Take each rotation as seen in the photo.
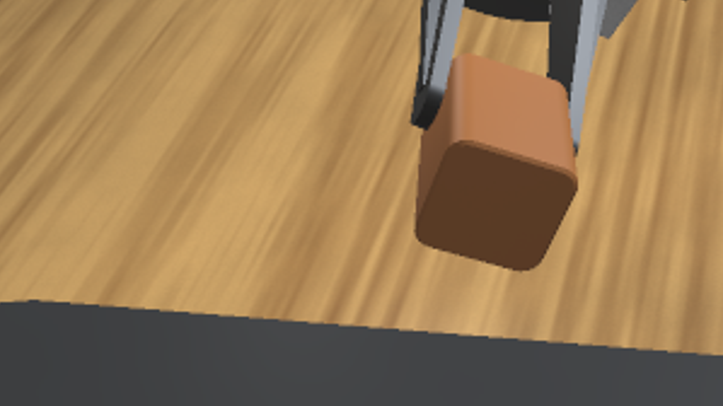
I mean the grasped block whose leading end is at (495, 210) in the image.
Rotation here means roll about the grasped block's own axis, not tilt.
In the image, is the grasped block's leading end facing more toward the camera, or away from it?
toward

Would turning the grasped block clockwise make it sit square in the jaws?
yes

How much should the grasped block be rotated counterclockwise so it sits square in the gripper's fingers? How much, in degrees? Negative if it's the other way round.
-5
